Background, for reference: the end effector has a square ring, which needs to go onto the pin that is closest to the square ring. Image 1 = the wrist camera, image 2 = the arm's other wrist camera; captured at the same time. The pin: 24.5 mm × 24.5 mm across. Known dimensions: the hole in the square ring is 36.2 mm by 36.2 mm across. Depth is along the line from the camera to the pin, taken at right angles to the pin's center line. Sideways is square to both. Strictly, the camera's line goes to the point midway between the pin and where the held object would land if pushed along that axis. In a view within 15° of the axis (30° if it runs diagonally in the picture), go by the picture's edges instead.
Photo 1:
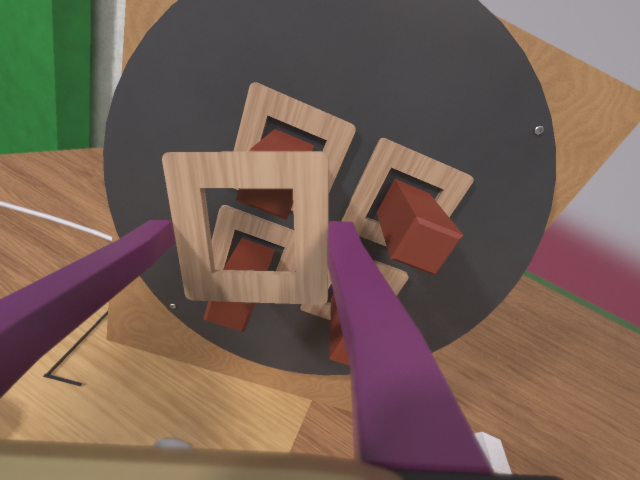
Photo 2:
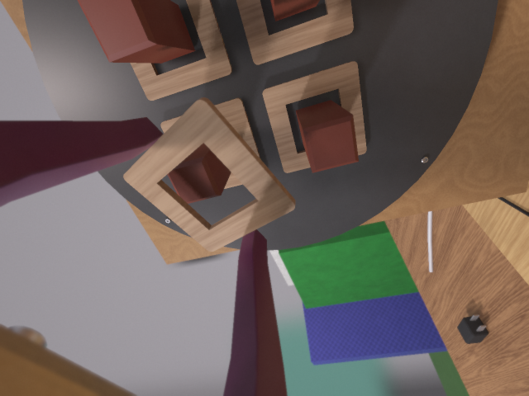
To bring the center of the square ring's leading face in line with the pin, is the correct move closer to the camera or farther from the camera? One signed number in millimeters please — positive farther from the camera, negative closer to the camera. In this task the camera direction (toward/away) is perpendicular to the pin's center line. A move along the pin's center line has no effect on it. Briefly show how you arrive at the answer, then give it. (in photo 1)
Photo 1: leading end at (252, 230), pin at (268, 188)
Photo 2: leading end at (209, 187), pin at (192, 183)
Let g be the gap along the axis, d the offset away from photo 1's camera, and s the offset to the right in photo 1
s ≈ 3.3 mm
In photo 1 it looks 18.3 mm out along the axis: 0.38 g + 0.92 d - 0.03 s = 18.3
In photo 2 it looks -3.3 mm out along the axis: 0.52 g - 0.6 d - 0.61 s = -3.3
Solving: g = 14.0 mm, d = 14.2 mm
Answer: -14.2
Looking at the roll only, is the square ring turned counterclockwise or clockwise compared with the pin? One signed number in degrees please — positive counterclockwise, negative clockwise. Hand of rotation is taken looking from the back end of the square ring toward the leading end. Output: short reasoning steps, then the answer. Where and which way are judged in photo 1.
Across its leading end, its midline runs from (246, 151) to (258, 297)
Matched to the pin, that would run from (277, 158) to (231, 292)
So it's rolled about 22° counterclockwise
Answer: 22
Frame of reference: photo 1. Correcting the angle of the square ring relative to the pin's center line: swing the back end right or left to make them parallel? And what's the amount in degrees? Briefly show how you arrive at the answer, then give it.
Leading end at (252, 230)
10 mm back along its center line: (244, 238)
If it were straight, that would be at (246, 242)
The difference has a component of 3.0 px left
At about 2.67 px/mm, that's 3.0 / 2.67 = 1.1 mm
Its back end leans asin(1.1 / 10) = 6° that way, so its leading end points right
Answer: 6 degrees right
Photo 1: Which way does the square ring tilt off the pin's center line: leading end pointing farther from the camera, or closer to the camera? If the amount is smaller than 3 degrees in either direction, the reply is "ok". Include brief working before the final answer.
Leading end at (252, 230)
10 mm back along its center line: (244, 238)
If it were straight, that would be at (246, 242)
The difference has a component of 2.8 px closer to the camera
At about 2.21 px/mm, that's 2.8 / 2.21 = 1.3 mm
Its back end leans asin(1.3 / 10) = 7° that way, so its leading end points farther from the camera
Answer: Farther
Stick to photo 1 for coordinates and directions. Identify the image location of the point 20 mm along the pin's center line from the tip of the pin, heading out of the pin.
(257, 205)
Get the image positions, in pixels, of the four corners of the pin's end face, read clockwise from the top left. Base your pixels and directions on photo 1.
(251, 156), (298, 175), (283, 216), (239, 200)
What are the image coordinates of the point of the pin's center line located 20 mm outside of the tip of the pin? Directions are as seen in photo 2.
(179, 200)
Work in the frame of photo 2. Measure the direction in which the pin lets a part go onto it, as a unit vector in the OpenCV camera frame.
[0.05, -0.48, 0.88]
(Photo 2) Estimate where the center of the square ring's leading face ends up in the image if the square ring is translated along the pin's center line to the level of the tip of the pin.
(215, 176)
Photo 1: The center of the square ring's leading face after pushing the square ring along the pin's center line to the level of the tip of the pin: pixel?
(260, 217)
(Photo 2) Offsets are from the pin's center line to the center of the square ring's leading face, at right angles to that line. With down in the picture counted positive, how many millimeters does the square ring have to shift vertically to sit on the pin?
4.6 mm
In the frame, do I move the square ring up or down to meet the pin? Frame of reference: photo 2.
down
